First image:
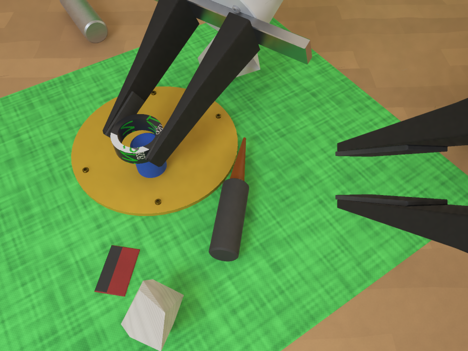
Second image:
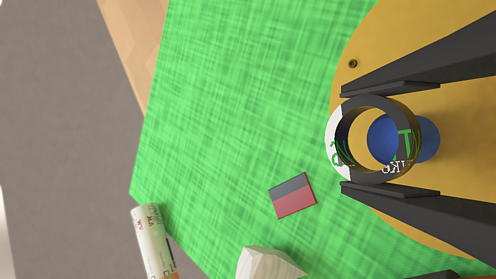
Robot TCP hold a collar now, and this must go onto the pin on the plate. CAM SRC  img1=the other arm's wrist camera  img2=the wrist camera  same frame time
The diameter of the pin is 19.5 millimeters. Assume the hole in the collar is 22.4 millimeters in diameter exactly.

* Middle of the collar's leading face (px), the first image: (140, 144)
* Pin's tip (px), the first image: (145, 142)
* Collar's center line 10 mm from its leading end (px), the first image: (137, 133)
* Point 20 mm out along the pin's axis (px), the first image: (138, 119)
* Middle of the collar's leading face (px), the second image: (377, 139)
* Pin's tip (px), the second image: (390, 139)
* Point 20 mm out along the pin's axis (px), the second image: (365, 139)
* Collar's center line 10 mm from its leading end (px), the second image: (364, 139)
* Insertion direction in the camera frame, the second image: [0.69, 0.00, 0.73]
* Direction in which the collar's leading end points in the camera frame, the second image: [0.69, -0.01, 0.73]
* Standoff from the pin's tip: 2.2 mm
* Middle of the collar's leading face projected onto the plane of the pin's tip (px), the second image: (379, 139)
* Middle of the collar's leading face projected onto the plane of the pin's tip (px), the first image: (140, 146)

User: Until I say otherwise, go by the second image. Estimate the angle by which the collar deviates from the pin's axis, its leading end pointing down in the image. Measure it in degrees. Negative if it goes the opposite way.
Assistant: -1

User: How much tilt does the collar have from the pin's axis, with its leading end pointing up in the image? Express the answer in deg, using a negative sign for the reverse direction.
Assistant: +1

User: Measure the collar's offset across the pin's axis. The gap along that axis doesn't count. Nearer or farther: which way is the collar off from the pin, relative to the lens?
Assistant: Farther

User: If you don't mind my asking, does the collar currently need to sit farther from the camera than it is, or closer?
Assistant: closer

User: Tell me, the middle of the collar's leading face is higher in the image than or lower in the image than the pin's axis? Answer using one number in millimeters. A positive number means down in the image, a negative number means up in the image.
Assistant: 0.0

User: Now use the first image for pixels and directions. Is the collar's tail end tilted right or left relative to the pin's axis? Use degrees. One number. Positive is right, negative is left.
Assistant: 0

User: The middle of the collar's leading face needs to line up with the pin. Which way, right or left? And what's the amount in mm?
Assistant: 3.2 mm right
